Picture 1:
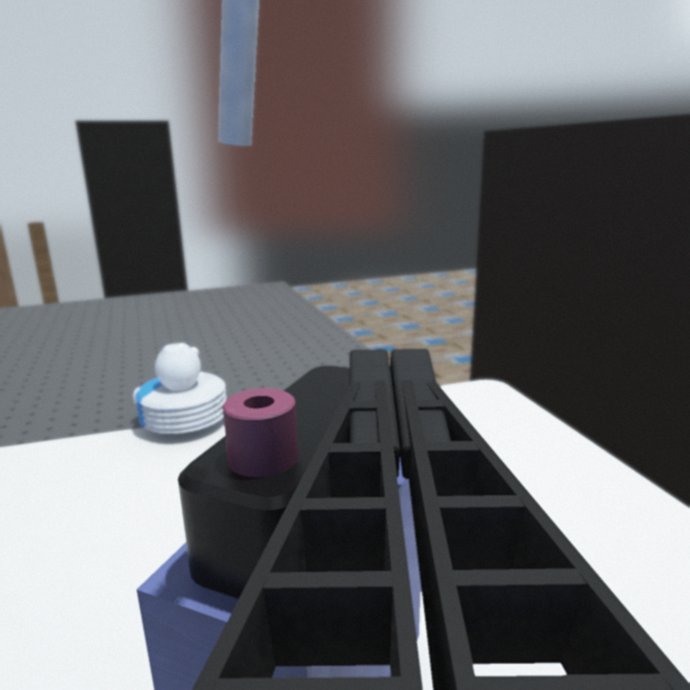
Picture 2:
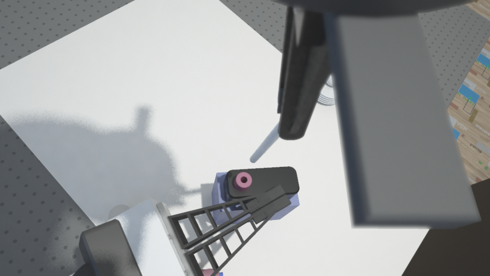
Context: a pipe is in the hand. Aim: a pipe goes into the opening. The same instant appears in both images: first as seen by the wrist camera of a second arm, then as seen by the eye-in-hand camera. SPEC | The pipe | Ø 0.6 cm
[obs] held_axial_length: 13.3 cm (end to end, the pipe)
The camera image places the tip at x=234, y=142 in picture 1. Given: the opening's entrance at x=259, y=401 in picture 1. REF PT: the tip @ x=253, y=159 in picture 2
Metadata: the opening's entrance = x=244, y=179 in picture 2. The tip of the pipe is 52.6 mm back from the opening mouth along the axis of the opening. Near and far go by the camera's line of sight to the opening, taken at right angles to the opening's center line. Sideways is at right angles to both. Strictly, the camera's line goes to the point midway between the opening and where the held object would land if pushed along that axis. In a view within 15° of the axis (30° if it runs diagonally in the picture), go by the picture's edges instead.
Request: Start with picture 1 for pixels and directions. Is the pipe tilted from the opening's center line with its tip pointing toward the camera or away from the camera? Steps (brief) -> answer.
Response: If it were straight, the pipe would be seen about 91° from end-on
It's seen about 84° from end-on
Its top leans 91 - 84 = 7° toward the camera, so its tip points away from the camera
=> away

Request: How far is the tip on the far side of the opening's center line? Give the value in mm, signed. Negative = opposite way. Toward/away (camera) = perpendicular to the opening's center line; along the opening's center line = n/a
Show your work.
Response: Picture 1: tip at x=234, y=142, opening at x=259, y=401
Picture 2: tip at x=253, y=159, opening at x=244, y=179
Let g be the gap along the axis, d the offset away from picture 1's camera, and s the offset to the right in picture 1
s ≈ -0.8 mm
In picture 1 it looks 47.7 mm out along the axis: 0.91 g + 0.41 d = 47.7
In picture 2 it looks 17.7 mm out along the axis: 0.34 g + 0.86 d - 0.37 s = 17.7
Solving: g = 52.7 mm, d = -0.6 mm
=> -0.6

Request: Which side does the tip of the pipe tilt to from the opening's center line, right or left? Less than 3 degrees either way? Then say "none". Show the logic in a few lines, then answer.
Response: Tip at x=234, y=142
20 mm back along its center line: x=239, y=18
If it were straight, that would be at x=225, y=19
The difference has a component of 14.8 px right
At about 5.97 px/mm, that's 14.8 / 5.97 = 2.5 mm
Its top leans asin(2.5 / 20) = 7° that way, so its tip points left
=> left

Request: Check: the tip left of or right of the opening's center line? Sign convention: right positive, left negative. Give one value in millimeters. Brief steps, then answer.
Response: Tip at x=234, y=142, opening at x=259, y=401
Gap along the axis ≈ 52.6 mm
Pushed straight in, it lands at x=255, y=403
Its miss has a component of 3.7 px left
Scale that way ≈ 4.7 px/mm
Offset = 3.7 / 4.7 = 0.8 mm
=> -0.8

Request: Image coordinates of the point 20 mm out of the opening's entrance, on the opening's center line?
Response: x=252, y=312

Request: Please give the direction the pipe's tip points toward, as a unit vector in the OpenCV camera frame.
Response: [-0.13, 0.90, 0.42]

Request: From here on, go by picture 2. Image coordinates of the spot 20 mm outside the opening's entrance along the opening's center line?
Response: x=247, y=172

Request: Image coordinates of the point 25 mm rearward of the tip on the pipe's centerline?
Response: x=258, y=153

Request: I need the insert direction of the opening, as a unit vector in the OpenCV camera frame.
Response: [-0.16, 0.42, 0.89]

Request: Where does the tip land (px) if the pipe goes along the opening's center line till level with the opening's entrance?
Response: x=242, y=179
